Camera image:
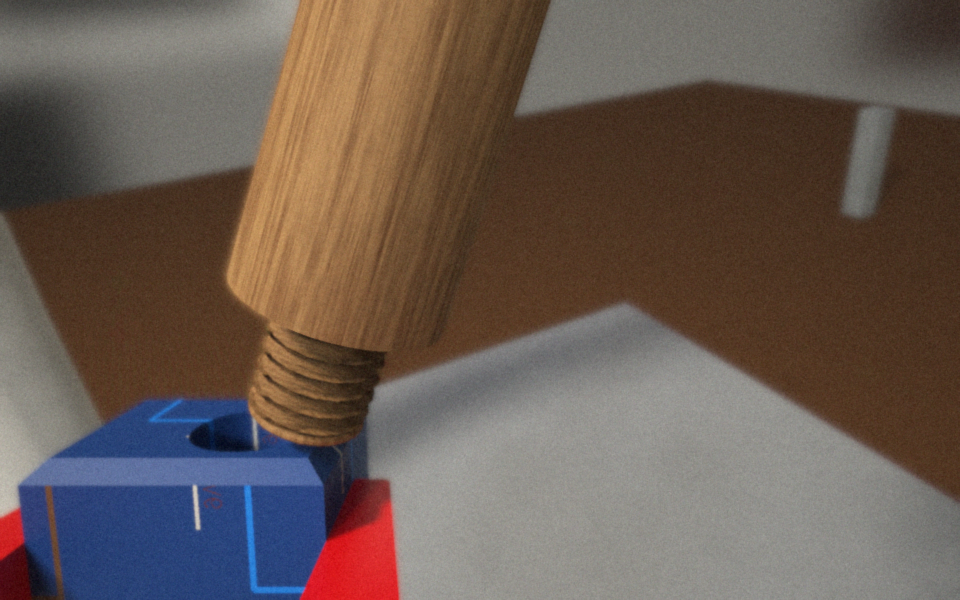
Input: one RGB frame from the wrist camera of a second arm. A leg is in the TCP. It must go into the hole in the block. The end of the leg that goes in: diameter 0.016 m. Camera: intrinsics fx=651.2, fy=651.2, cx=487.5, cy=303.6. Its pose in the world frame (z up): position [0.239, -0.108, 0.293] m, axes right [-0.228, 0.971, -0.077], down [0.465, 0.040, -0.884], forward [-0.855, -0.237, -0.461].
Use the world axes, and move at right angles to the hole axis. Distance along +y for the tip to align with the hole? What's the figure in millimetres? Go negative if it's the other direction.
-9.0

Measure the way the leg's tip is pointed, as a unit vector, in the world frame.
[0.23, -0.36, -0.90]

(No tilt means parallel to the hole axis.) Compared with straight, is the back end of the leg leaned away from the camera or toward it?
Toward the camera

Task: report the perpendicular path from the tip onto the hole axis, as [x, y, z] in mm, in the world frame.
[-1.2, -9.0, -0.4]

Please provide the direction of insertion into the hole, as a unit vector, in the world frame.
[0.32, 0.00, -0.95]

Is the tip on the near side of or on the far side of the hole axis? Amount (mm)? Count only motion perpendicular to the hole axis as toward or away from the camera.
5.9 mm to the near side

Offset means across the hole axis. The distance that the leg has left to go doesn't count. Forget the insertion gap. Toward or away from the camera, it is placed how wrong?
Too much toward the camera

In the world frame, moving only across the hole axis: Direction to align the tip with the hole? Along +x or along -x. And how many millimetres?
1.2 mm -x

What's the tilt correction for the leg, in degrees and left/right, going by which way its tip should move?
16° right
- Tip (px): (306, 413)
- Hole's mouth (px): (254, 428)
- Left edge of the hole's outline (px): (189, 435)
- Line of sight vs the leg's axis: 59 degrees
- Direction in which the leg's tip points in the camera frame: [-0.33, 0.89, 0.30]
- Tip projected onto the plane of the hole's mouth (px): (307, 437)
